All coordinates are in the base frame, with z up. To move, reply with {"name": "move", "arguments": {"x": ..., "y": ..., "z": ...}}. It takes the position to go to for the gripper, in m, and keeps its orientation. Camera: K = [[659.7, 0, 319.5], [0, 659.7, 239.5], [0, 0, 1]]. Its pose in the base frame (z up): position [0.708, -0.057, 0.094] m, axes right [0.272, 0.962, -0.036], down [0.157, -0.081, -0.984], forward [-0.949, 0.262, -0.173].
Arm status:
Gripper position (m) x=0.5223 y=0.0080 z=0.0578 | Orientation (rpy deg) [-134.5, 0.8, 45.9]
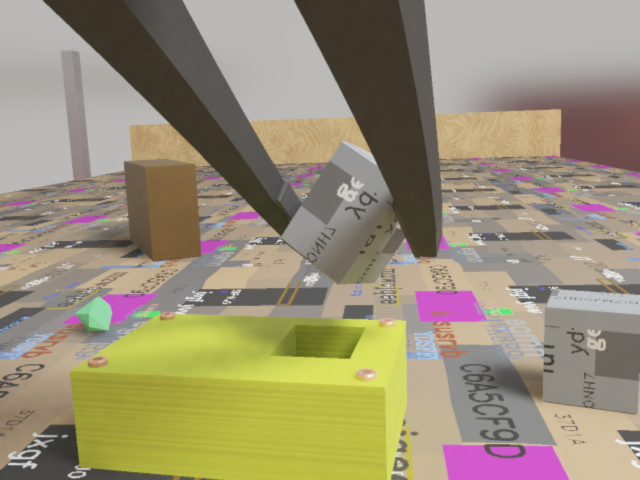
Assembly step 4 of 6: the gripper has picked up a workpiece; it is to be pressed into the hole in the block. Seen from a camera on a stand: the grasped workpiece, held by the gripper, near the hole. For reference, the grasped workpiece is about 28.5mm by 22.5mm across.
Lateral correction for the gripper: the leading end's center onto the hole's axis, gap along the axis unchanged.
{"name": "move", "arguments": {"x": 0.5223, "y": 0.0045, "z": 0.0578}}
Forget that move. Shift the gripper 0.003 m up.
{"name": "move", "arguments": {"x": 0.5223, "y": 0.0080, "z": 0.0608}}
